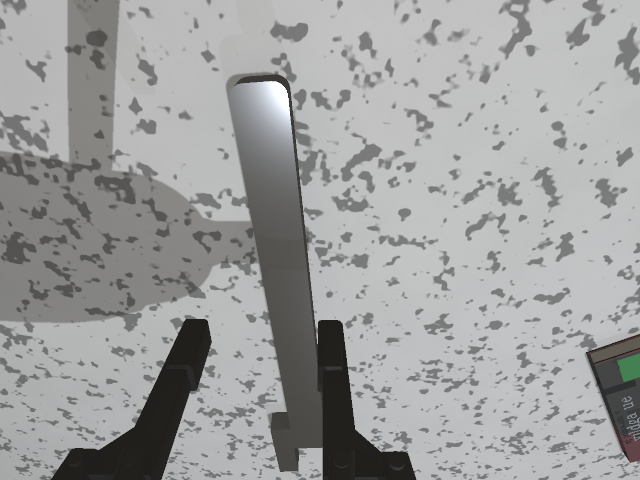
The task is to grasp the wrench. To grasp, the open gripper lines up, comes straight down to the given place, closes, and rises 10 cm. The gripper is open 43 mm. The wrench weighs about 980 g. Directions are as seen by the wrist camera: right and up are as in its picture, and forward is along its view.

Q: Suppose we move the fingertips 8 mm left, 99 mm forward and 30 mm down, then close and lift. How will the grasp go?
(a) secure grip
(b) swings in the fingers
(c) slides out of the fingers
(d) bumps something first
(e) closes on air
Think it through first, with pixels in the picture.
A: Open fingertips: [239, 342] and [306, 342]
Their height above the table: 7 mm
Way in: a finger hits the wrench at [315, 345].
Answer: d
